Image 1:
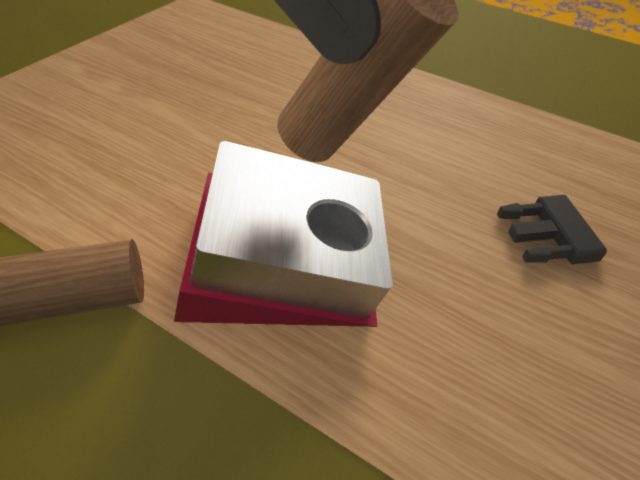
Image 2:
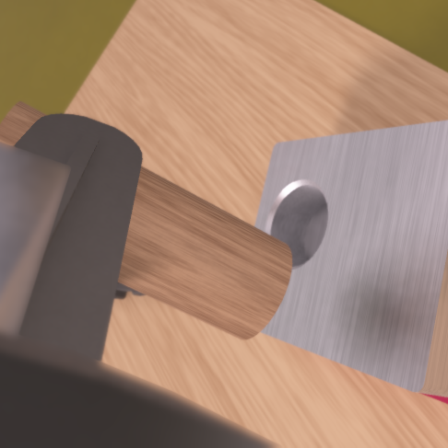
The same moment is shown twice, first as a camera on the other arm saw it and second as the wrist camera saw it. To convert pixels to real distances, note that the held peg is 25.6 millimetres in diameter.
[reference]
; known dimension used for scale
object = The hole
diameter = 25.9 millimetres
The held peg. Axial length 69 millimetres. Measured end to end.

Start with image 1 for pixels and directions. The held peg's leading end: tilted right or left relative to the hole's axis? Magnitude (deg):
Left, 15°
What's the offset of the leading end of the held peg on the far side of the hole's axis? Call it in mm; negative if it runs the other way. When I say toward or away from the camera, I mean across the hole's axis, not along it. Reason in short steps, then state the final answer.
Image 1: leading end at (307, 134), hole at (339, 224)
Image 2: leading end at (260, 289), hole at (294, 224)
Let g be the gap along the axis, d the offset away from image 1's camera, and s the offset to the right in image 1
s ≈ -26.0 mm
In image 1 it looks 25.4 mm out along the axis: 0.74 g + 0.66 d + 0.06 s = 25.4
In image 2 it looks 17.7 mm across the axis (down is positive): 0.99 d - 0.11 s = 17.7
Solving: g = 23.1 mm, d = 15.0 mm
Answer: +15.0
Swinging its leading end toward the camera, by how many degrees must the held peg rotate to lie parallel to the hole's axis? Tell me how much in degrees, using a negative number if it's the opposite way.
+8
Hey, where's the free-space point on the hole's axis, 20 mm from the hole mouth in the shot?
(357, 188)
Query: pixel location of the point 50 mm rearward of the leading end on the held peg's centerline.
(383, 39)
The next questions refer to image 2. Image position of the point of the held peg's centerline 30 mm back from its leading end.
(152, 235)
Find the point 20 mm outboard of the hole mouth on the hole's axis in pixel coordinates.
(242, 206)
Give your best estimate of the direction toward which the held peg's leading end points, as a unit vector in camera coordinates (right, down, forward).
[0.85, 0.47, 0.25]
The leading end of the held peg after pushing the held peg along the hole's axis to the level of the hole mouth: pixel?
(328, 306)
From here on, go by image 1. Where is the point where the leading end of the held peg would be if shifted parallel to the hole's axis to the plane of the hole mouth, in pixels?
(291, 177)
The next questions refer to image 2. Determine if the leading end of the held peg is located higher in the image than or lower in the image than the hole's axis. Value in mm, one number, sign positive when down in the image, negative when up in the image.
+19.6
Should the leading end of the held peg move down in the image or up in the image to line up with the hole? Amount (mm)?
Up, 19.6 mm
